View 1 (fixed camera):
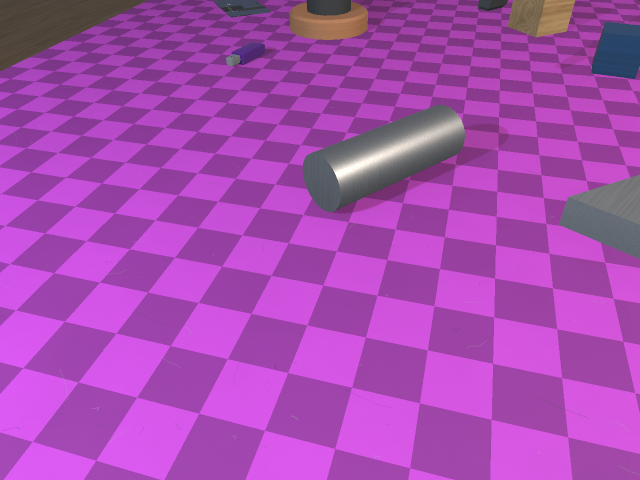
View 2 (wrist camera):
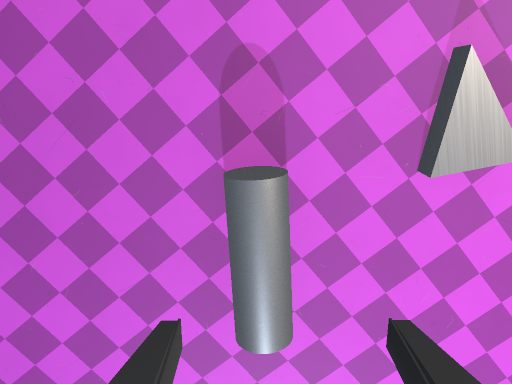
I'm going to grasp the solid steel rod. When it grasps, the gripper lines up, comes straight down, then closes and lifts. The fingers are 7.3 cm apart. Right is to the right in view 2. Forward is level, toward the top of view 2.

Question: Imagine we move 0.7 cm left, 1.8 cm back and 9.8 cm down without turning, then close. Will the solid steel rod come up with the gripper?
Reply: Yes.
